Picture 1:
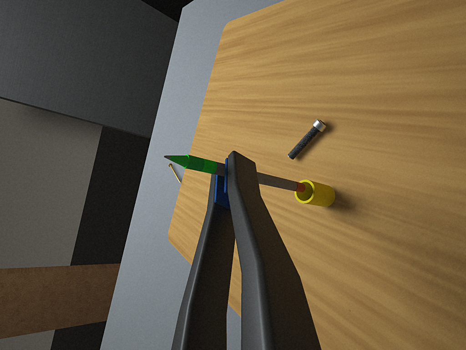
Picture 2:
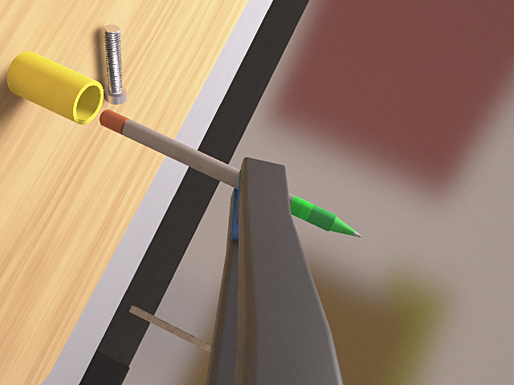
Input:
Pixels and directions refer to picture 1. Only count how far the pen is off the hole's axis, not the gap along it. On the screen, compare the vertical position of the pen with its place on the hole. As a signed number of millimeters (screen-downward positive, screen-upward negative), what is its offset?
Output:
-2.2 mm
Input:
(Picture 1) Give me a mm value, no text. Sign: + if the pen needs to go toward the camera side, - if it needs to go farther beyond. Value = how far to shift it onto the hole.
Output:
-2.3
